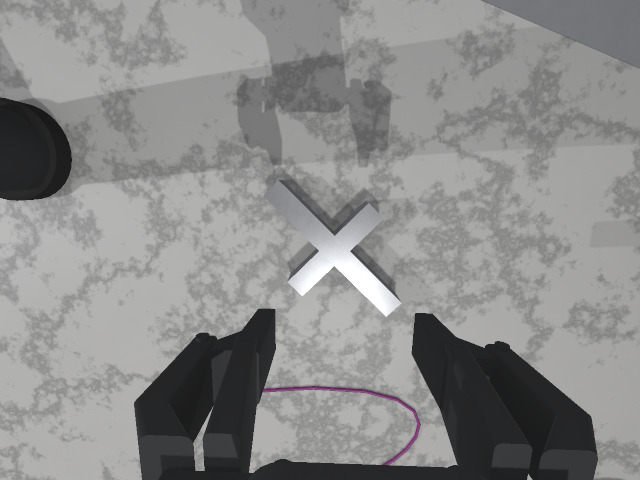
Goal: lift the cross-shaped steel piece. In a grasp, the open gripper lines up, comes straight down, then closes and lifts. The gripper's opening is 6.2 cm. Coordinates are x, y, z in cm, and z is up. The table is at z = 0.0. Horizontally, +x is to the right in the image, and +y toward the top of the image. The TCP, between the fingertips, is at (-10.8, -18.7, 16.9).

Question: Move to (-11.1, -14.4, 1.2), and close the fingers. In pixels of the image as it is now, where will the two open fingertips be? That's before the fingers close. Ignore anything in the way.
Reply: (298, 205) and (365, 207)

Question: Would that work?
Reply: No.
